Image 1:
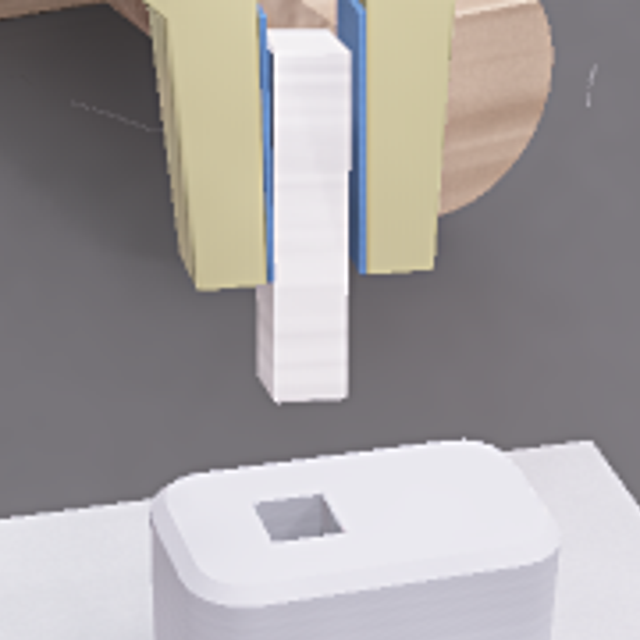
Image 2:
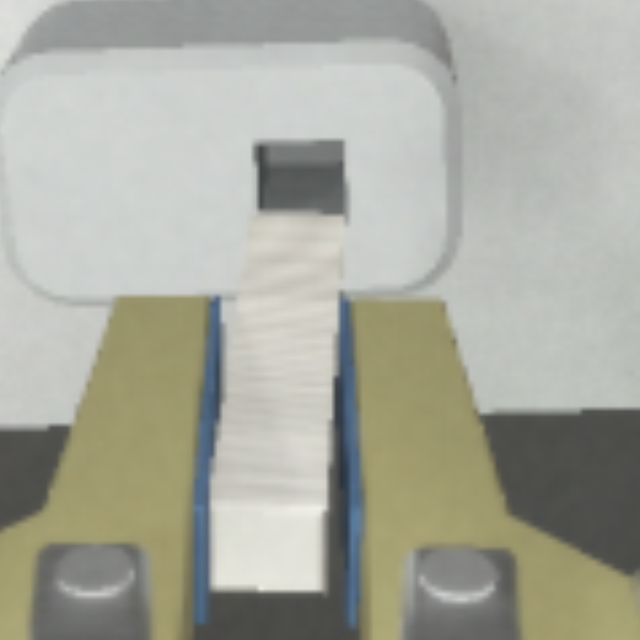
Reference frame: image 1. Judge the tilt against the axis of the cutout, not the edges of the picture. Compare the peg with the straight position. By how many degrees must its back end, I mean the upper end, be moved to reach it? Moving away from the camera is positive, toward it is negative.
-10°
